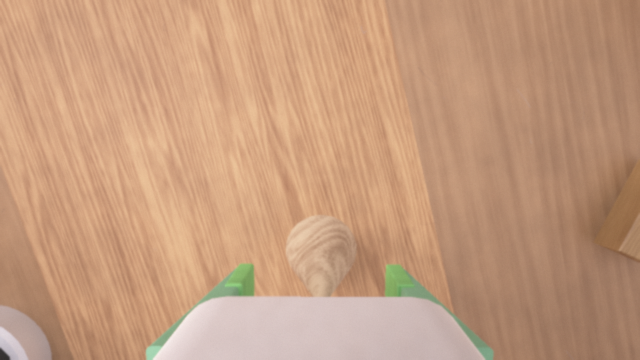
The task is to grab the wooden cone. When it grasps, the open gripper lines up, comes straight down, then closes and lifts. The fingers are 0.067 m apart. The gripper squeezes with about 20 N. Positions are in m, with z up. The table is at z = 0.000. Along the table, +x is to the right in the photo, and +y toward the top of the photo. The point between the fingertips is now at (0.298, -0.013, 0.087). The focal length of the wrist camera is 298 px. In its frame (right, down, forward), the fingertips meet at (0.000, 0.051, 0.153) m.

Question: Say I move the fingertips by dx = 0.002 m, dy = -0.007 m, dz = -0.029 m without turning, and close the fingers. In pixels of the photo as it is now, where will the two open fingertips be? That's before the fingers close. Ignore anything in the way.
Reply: (268, 270) and (378, 270)

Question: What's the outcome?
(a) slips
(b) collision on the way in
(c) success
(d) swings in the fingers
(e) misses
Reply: c

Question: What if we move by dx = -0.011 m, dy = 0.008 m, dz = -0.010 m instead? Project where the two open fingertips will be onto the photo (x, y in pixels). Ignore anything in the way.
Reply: (237, 258) and (361, 258)
